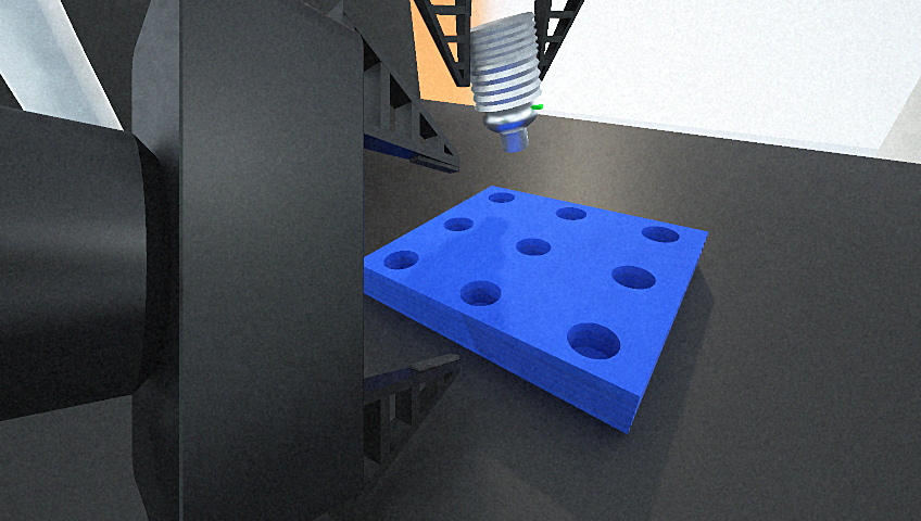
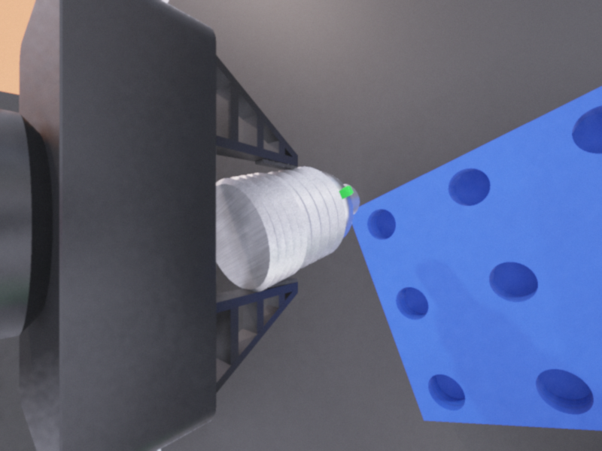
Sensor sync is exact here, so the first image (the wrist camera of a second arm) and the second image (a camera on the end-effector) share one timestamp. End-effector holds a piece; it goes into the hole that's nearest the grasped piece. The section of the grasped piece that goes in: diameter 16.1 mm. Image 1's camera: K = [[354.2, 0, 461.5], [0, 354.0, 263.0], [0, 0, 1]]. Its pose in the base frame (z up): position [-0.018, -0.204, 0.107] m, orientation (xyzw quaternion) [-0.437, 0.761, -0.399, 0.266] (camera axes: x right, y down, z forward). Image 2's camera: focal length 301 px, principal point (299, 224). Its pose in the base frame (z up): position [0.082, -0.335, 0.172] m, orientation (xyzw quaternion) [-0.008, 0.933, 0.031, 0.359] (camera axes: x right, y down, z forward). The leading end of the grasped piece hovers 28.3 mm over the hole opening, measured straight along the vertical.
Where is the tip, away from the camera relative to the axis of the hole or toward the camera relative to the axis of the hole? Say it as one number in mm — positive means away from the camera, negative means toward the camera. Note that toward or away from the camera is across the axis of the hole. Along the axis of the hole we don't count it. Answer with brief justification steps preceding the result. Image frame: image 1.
Image 1: tip at (515, 147), hole at (501, 197)
Image 2: tip at (346, 200), hole at (381, 224)
Let g be the gap along the axis, d the offset away from image 1's camera, and s the offset to the right in image 1
s ≈ 8.4 mm
In image 1 it looks 30.3 mm out along the axis: 0.92 g + 0.38 d - 0.01 s = 30.3
In image 2 it looks -13.8 mm across the axis (down is positive): -0.68 d - 0.73 s = -13.8
Solving: g = 28.4 mm, d = 11.3 mm
Answer: 11.3
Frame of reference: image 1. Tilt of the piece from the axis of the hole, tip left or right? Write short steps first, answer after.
Tip at (515, 147)
50 mm back along its center line: (501, 57)
If it were straight, that would be at (518, 54)
The difference has a component of 17.1 px left
At about 1.87 px/mm, that's 17.1 / 1.87 = 9.1 mm
Its tail end leans asin(9.1 / 50) = 10° that way, so its tip points right
Answer: right
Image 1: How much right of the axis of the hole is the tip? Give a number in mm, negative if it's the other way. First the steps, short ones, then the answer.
Tip at (515, 147), hole at (501, 197)
Gap along the axis ≈ 28.3 mm
Pushed straight in, it lands at (514, 190)
Its miss has a component of 13.0 px right
Scale that way ≈ 1.55 px/mm
Offset = 13.0 / 1.55 = 8.4 mm
Answer: 8.4
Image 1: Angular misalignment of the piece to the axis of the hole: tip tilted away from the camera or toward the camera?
away
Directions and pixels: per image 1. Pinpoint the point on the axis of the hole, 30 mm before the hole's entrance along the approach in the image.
(501, 150)
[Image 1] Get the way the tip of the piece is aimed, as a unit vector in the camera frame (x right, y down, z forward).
[0.25, 0.78, 0.58]
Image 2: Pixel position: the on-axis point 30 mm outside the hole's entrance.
(351, 227)
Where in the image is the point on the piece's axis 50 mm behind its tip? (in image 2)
(269, 225)
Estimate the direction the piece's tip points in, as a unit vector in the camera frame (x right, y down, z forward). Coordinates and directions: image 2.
[0.68, -0.25, 0.69]
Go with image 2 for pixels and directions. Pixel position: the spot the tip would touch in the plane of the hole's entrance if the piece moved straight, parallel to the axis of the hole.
(374, 200)
